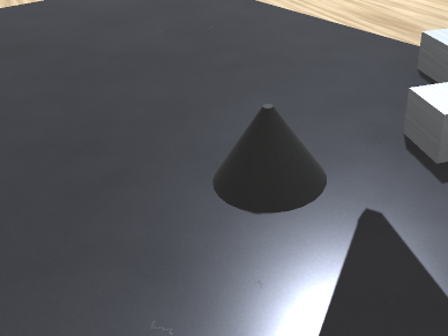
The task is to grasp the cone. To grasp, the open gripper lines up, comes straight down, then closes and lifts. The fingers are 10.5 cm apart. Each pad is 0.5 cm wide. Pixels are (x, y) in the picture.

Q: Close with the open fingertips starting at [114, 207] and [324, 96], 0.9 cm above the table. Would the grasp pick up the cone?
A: No
